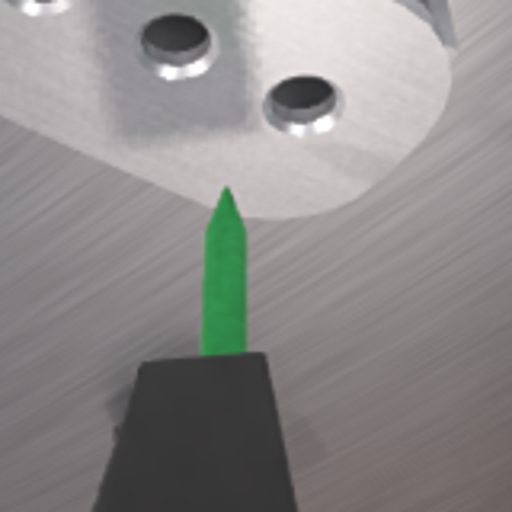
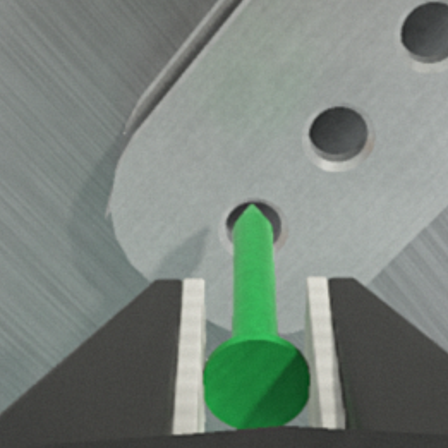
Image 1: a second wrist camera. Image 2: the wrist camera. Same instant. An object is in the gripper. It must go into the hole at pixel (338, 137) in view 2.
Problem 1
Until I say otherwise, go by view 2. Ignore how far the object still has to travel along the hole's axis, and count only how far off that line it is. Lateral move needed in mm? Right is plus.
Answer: 10 mm
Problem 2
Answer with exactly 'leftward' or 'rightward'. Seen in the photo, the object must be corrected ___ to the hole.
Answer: rightward
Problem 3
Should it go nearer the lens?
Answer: Yes
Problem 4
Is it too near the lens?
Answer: No
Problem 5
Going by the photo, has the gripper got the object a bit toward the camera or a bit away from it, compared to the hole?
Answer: A bit away from the camera, 2 mm.
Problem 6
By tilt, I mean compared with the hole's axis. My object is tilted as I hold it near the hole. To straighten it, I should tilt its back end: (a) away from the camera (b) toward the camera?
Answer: a
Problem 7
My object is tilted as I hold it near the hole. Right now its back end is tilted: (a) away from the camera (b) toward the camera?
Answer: b
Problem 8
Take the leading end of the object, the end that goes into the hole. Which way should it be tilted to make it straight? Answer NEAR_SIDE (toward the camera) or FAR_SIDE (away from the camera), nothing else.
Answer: NEAR_SIDE
